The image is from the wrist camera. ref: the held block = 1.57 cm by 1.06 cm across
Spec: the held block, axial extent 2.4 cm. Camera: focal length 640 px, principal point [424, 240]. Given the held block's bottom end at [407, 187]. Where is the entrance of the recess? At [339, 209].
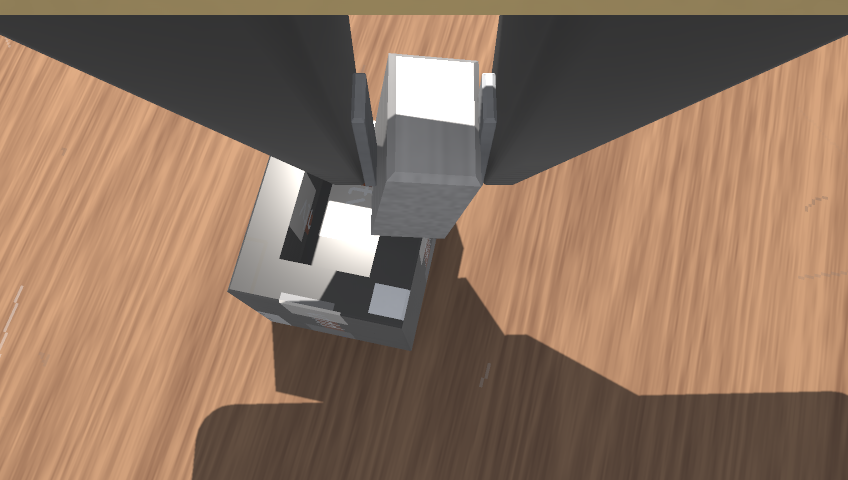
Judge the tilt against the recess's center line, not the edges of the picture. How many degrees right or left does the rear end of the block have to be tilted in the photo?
10° left.

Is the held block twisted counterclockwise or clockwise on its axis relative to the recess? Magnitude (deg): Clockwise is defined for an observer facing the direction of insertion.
counterclockwise, 12 degrees

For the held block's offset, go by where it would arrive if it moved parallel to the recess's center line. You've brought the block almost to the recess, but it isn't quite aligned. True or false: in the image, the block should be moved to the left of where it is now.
True

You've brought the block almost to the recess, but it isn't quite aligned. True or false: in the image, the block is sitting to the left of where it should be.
False

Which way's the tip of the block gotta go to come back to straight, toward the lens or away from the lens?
Toward

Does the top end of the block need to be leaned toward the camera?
No

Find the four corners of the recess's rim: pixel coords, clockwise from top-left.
[312, 145], [398, 161], [369, 277], [279, 258]

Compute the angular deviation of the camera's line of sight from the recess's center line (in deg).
22 degrees

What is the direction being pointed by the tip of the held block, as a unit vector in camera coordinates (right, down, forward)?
[-0.16, 0.26, 0.95]

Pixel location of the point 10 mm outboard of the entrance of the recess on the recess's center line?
[328, 184]

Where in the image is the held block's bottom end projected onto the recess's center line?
[335, 199]
